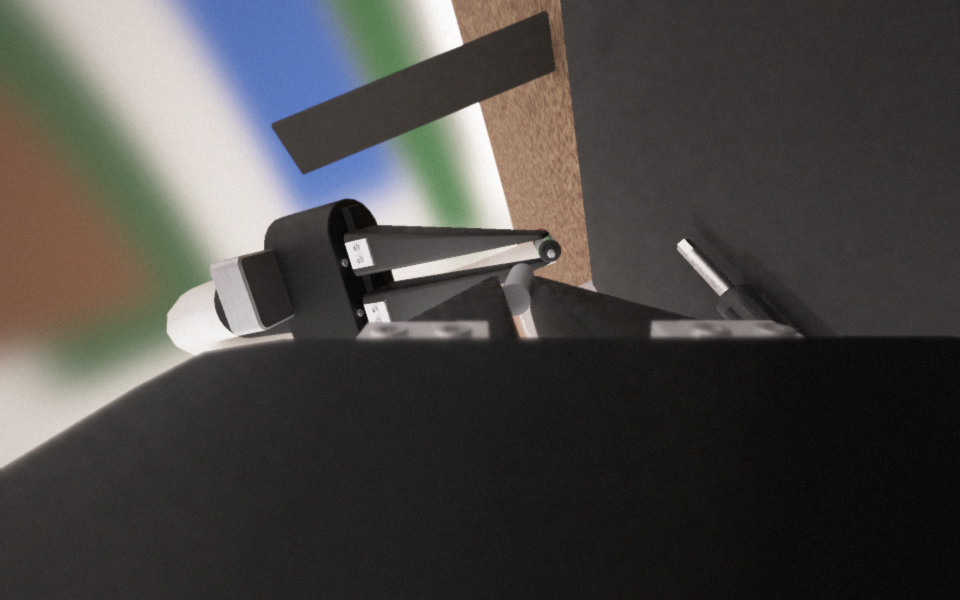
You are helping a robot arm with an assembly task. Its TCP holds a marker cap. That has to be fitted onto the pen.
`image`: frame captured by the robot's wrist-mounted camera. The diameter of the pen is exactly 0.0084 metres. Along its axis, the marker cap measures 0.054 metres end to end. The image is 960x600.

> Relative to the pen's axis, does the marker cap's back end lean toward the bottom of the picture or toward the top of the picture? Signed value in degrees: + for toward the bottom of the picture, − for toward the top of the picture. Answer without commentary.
-1
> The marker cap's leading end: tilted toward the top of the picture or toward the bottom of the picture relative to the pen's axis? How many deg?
down, 1°
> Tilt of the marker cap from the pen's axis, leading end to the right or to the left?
right
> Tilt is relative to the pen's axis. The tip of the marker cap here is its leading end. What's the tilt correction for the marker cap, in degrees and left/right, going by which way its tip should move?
5° left
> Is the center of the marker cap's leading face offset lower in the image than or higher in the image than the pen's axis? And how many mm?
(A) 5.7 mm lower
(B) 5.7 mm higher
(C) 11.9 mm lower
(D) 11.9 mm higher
A
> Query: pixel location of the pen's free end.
[552, 255]
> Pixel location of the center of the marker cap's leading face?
[522, 275]
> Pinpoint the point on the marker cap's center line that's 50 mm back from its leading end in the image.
[515, 297]
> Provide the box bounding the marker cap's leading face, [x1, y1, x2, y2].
[509, 263, 534, 287]
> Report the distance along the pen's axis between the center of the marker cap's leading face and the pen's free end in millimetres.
Can't tell exactly from nearly end-on: probably 23 to 48 mm. A look from the side would settle it.
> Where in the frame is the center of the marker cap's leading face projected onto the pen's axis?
[557, 263]
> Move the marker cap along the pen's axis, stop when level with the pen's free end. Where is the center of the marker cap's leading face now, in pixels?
[520, 266]
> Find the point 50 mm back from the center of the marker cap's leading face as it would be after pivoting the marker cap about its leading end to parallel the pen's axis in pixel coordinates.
[526, 300]
